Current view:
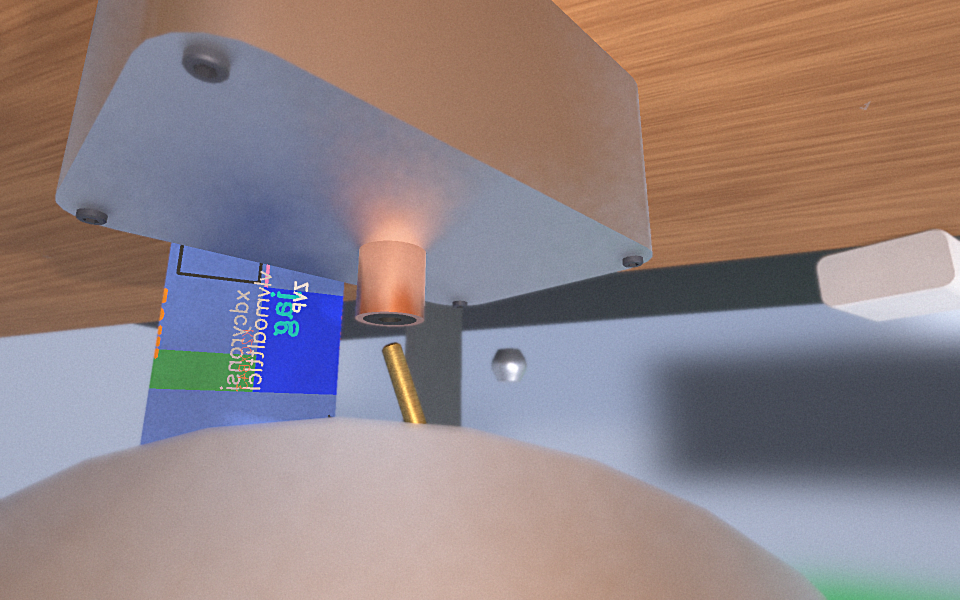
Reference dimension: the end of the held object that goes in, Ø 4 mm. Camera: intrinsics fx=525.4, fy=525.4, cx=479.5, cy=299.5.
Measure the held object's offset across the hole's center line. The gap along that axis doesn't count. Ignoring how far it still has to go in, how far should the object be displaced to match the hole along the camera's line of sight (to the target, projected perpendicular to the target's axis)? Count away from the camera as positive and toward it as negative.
-1.8 mm
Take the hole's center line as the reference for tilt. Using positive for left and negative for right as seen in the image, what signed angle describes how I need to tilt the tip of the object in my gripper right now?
-20°
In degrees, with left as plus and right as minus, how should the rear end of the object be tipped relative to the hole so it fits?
+20°
